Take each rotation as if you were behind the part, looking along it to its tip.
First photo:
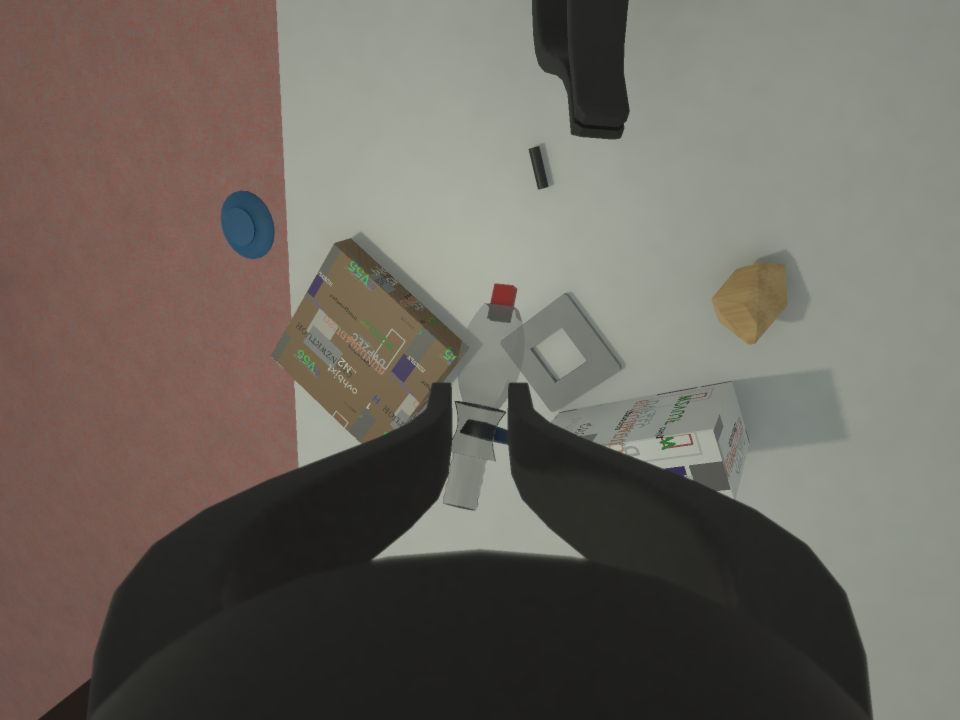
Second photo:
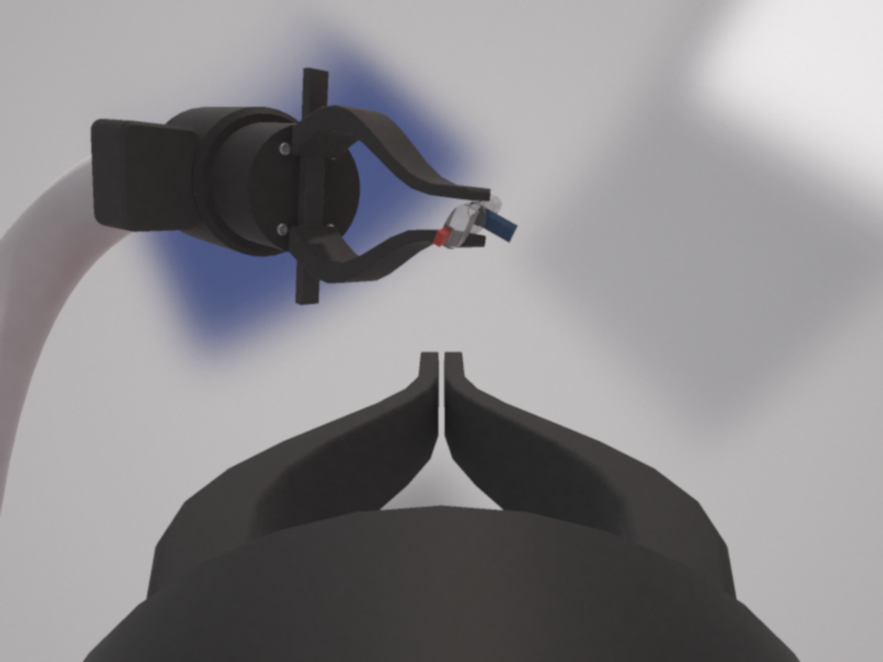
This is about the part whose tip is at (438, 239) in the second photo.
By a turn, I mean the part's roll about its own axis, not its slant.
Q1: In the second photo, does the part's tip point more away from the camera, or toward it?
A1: Toward

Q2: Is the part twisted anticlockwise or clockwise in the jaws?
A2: Anticlockwise

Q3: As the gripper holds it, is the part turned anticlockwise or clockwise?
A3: Anticlockwise
